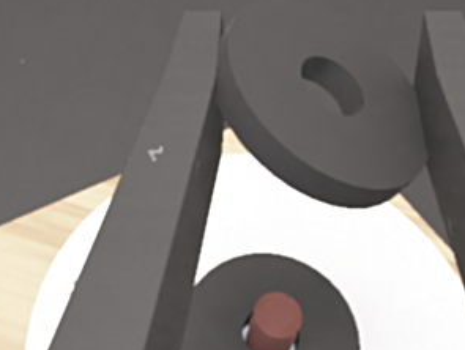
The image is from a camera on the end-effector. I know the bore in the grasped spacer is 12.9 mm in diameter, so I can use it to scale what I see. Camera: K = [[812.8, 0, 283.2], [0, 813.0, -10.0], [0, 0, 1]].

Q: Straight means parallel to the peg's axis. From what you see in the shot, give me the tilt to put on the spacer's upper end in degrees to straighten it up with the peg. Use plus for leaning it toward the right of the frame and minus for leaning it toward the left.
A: -19°

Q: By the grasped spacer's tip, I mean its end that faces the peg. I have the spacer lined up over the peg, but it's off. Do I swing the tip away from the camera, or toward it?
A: Away from the camera.

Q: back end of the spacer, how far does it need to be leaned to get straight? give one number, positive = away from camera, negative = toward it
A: -7°

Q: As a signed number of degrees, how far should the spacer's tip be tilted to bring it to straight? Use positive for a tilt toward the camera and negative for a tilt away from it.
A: -7°

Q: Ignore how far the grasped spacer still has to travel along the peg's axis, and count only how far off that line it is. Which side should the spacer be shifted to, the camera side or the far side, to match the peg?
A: The camera side, 3 mm.

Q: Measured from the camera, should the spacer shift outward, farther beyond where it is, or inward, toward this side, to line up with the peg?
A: Inward

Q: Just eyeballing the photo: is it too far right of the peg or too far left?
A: It's too far left.

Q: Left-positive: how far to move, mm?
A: -7 mm
